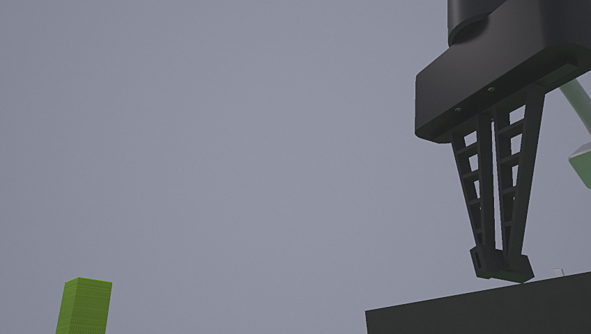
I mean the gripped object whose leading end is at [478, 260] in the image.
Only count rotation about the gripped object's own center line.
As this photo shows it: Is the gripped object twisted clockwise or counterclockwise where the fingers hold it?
counterclockwise

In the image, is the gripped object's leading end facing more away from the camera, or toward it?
toward
